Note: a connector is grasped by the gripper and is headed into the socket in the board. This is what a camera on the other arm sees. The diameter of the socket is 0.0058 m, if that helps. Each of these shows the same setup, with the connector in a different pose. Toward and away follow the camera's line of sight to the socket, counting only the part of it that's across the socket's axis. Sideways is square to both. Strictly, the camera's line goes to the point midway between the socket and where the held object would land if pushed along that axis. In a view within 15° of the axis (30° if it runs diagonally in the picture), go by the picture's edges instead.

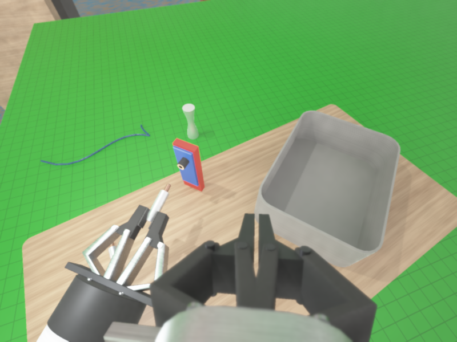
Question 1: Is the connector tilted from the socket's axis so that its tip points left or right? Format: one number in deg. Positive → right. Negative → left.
-8
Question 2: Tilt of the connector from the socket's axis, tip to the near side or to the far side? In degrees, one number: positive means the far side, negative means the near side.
-2
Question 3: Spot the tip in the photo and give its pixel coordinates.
(169, 184)
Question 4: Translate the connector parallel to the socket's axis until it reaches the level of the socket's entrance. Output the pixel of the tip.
(181, 168)

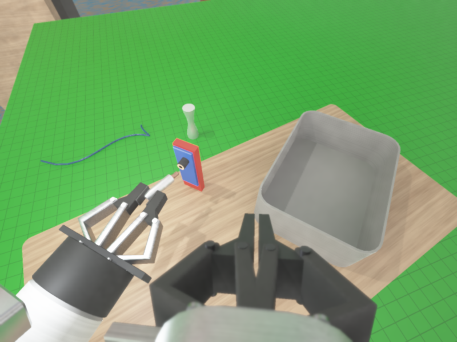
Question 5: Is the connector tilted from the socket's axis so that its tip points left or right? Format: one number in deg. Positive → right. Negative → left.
+14
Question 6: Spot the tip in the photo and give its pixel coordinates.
(177, 172)
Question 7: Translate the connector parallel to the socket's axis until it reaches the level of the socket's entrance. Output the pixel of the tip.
(181, 167)

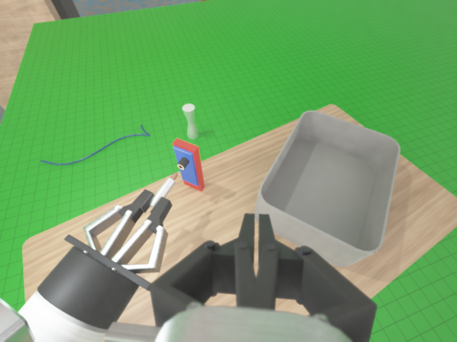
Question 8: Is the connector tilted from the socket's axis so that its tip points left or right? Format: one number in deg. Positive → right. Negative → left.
-1
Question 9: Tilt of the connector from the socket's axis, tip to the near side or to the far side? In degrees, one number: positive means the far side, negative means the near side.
-2
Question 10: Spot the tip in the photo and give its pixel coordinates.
(176, 173)
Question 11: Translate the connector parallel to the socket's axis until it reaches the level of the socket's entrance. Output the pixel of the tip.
(181, 166)

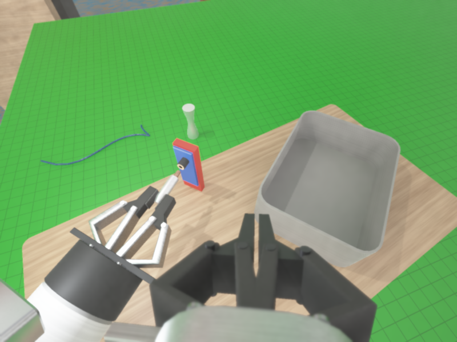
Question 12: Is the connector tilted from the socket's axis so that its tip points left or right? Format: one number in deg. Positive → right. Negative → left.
-2
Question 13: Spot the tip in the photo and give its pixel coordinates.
(179, 171)
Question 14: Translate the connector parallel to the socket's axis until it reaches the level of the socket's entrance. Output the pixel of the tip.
(181, 167)

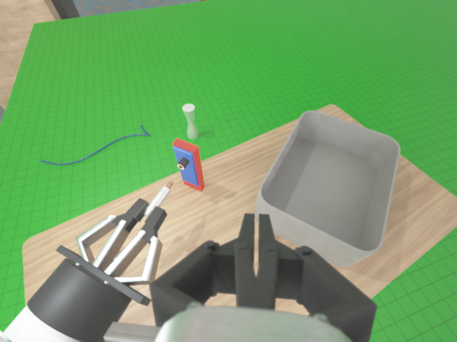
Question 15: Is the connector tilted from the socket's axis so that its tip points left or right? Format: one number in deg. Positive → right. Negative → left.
0
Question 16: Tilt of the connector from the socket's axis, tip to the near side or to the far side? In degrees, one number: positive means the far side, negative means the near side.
0
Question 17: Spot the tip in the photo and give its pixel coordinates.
(171, 182)
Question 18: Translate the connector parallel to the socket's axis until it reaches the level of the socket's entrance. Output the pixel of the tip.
(182, 168)

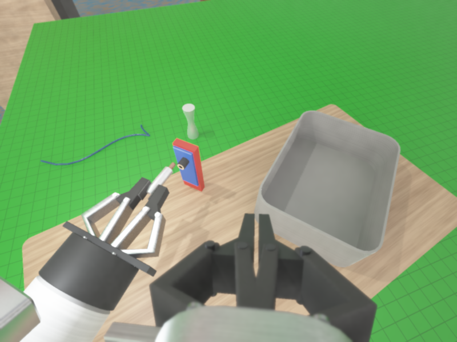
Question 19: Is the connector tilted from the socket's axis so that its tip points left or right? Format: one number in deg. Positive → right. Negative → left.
+2
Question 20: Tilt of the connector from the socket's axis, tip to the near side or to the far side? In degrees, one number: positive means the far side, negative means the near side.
0
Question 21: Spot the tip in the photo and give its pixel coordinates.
(174, 163)
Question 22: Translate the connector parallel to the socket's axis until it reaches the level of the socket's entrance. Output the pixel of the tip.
(175, 162)

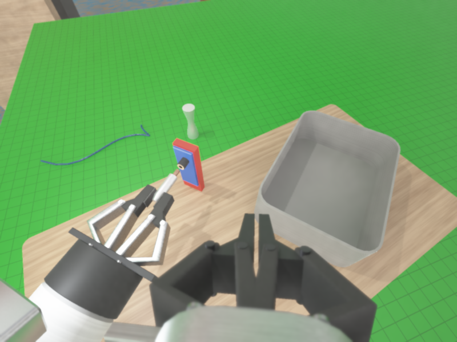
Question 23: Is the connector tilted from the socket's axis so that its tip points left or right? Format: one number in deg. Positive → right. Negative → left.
0
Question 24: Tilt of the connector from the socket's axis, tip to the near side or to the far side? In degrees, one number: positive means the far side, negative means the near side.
0
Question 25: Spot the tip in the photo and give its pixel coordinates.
(178, 170)
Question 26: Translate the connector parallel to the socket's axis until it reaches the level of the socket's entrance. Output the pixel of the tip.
(180, 166)
